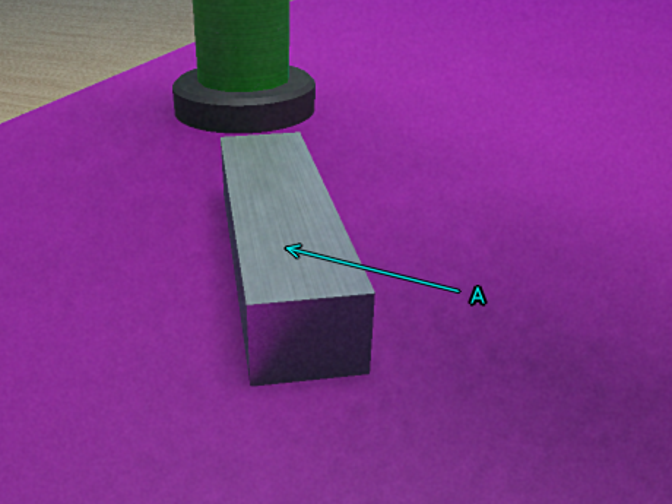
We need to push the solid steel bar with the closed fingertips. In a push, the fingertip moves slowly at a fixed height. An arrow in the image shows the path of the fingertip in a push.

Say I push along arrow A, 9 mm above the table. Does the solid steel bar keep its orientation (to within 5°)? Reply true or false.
false
